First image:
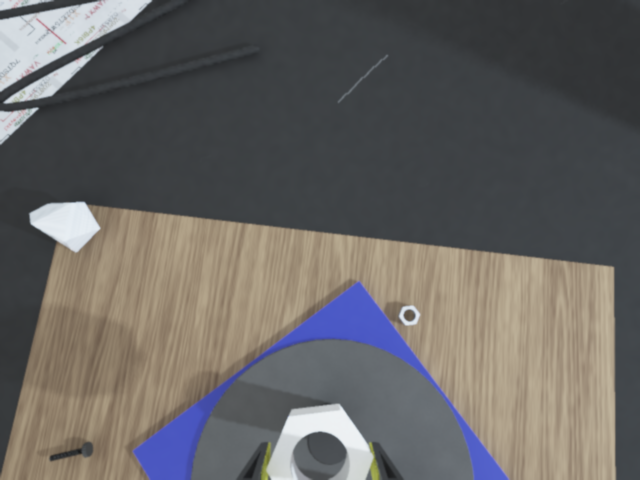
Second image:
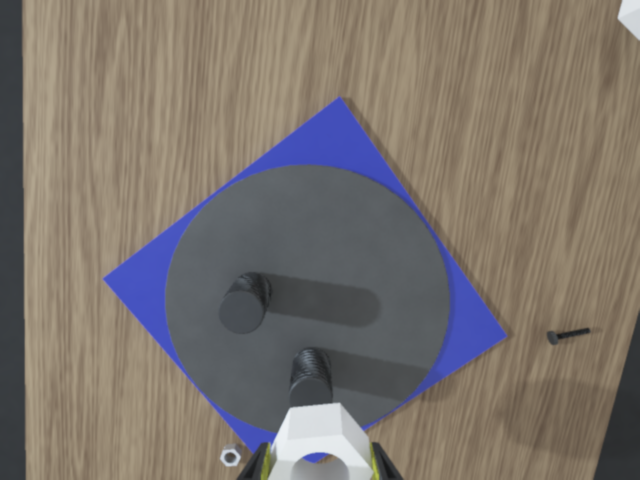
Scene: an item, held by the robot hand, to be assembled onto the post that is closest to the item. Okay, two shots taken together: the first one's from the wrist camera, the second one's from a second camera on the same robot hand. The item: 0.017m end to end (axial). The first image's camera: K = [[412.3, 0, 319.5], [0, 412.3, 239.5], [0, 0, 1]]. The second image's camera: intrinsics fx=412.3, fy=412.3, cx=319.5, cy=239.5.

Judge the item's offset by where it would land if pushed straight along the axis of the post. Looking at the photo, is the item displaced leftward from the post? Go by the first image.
Yes
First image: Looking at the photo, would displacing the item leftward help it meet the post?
No
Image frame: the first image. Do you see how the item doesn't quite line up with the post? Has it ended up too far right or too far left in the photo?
It's ended up too far left.
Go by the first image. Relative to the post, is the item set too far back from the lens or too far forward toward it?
Too far forward toward the lens, 3 mm.
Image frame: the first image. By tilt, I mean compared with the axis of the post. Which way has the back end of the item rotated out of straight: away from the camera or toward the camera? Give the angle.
Toward the camera, 4°
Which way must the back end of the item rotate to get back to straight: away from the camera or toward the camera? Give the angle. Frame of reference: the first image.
Away from the camera, 4°
